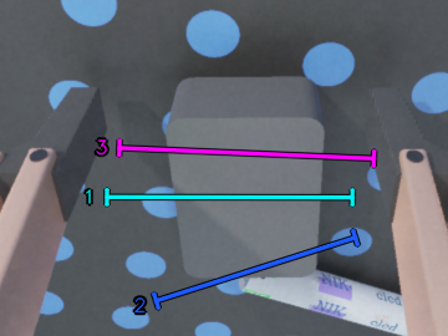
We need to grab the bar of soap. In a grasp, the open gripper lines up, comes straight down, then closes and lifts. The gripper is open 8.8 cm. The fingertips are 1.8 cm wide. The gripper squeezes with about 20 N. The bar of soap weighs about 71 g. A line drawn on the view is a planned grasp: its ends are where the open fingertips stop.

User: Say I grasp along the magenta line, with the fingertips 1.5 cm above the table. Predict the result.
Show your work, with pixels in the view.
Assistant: Open fingertips: (119, 147) and (373, 158)
Way in: clear.
The fingers overlap it by 0.8 cm from their tips.
Width at the pads: 5.1 cm
Once gripped, the pads press on it head-on.
Weight: about 71 g
Center of mass: (248, 182), 1.7 cm horizontally from the middle of where it's gripped
The pads can hold that.
Answer: It's held firmly, and lifts cleanly.
